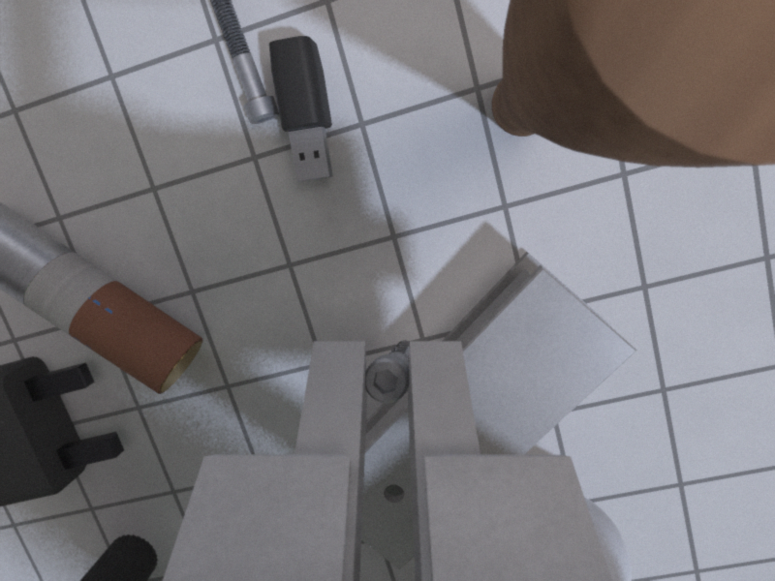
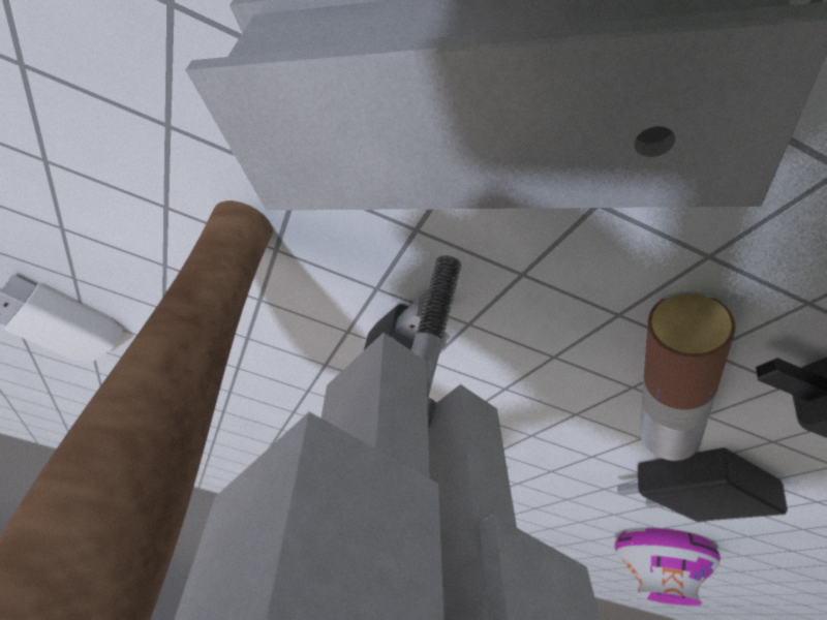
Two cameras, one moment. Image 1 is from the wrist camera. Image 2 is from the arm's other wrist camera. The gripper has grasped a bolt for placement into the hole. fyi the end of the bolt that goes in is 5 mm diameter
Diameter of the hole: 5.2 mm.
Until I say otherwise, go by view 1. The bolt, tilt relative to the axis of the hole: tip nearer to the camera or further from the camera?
Further

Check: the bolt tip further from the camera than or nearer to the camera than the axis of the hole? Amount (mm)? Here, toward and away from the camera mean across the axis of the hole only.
Nearer, 39.3 mm

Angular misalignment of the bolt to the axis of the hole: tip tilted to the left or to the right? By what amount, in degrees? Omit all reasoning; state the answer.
Right, 4°

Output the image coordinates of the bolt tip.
[405, 350]

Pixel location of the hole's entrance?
[394, 493]

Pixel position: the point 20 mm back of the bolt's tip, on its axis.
[393, 368]

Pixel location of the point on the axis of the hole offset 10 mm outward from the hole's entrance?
[390, 520]

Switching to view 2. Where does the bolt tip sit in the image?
[449, 261]

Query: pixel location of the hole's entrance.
[654, 142]

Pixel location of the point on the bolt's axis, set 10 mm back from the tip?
[436, 310]

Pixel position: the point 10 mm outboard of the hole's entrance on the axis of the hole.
[658, 193]

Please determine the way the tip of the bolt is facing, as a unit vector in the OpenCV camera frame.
[0.25, -0.89, 0.37]

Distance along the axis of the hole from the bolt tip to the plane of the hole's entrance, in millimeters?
2.8 mm

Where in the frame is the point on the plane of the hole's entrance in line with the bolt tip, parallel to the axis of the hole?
[451, 250]

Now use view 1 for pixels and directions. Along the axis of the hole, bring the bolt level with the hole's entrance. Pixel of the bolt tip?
[405, 346]
